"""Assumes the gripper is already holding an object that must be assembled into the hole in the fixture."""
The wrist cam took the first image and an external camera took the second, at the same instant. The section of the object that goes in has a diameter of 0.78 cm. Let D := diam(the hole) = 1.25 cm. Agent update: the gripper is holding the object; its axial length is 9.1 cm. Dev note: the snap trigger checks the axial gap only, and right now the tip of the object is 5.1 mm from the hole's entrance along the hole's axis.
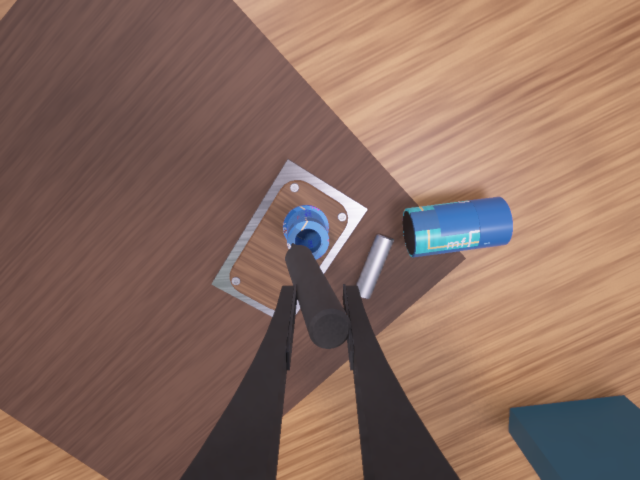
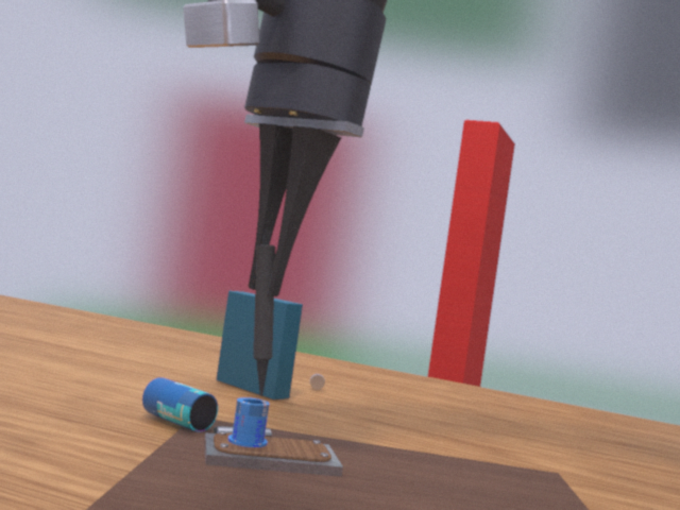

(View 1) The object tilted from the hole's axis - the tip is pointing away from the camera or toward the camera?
away
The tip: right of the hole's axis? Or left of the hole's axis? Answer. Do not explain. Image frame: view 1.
left
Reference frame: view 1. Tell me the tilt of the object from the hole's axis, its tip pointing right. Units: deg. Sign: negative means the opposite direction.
-6
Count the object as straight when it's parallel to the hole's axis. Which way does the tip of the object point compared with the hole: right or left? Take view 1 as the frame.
Left
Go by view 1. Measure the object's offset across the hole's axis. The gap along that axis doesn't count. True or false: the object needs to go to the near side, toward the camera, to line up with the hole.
False
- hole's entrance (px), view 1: (308, 241)
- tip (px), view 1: (292, 244)
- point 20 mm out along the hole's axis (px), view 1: (310, 255)
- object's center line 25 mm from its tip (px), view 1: (299, 259)
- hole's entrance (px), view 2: (253, 401)
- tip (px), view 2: (261, 395)
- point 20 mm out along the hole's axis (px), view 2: (257, 368)
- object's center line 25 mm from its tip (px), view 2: (262, 354)
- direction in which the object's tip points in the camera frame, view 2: [-0.03, 1.00, -0.03]
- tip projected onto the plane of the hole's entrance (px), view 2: (260, 404)
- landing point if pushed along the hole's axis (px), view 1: (292, 241)
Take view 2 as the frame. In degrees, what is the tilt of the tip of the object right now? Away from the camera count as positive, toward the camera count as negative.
-2°
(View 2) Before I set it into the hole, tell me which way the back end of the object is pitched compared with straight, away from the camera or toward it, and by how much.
Away from the camera by 2°
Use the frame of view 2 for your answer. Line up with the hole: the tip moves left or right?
left
